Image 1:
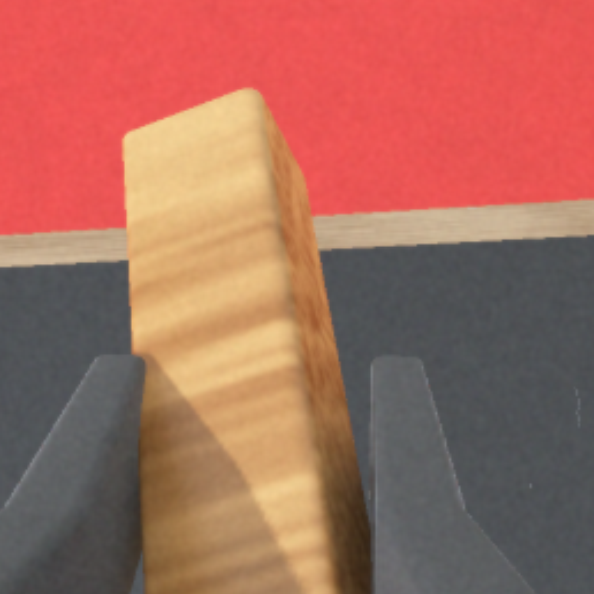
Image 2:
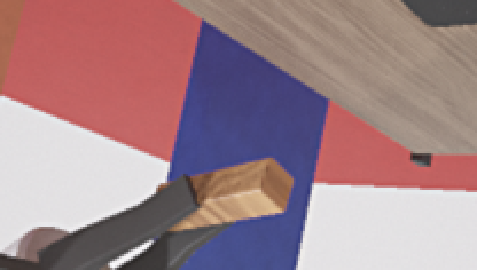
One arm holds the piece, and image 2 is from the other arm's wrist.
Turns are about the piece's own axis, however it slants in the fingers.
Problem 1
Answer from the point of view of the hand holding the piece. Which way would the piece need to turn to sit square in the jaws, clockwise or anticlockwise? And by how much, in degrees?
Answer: 19° clockwise

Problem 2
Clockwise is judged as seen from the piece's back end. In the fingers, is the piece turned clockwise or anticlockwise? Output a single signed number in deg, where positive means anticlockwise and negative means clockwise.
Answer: 19
